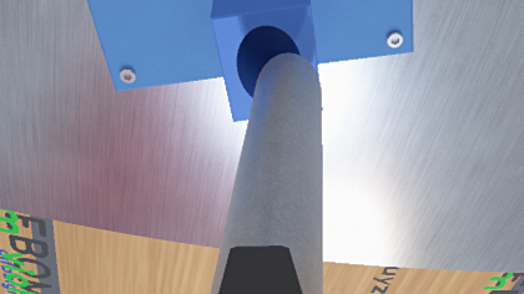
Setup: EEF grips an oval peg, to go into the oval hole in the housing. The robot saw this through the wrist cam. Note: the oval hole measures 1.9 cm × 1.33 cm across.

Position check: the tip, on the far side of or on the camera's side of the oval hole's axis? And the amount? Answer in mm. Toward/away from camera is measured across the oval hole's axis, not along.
2 mm to the far side
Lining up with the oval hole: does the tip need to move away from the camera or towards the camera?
Towards
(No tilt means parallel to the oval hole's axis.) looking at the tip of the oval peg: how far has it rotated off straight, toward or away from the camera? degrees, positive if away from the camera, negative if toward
+6.0°
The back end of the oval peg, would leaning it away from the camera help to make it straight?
Yes
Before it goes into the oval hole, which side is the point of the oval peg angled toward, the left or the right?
It's angled toward the right.
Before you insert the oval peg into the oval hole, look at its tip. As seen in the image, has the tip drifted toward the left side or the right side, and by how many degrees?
The right side, 5.4 degrees
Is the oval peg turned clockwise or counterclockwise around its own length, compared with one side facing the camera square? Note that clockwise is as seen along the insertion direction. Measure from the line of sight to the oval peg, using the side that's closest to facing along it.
Counterclockwise
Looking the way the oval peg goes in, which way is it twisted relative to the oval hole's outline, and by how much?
Clockwise, 8.4°
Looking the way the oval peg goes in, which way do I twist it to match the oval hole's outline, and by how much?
Counterclockwise, 8.4°
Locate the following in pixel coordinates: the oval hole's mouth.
[269, 67]
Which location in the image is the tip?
[288, 96]
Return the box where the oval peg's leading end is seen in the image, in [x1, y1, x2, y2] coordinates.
[259, 55, 318, 134]
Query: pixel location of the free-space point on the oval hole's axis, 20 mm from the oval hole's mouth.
[272, 126]
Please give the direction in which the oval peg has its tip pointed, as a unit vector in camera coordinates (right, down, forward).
[0.07, -0.44, 0.89]
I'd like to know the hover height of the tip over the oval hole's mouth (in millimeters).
8
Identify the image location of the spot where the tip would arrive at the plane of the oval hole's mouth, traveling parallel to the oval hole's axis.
[286, 74]
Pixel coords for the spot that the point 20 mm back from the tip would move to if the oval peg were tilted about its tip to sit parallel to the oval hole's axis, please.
[294, 164]
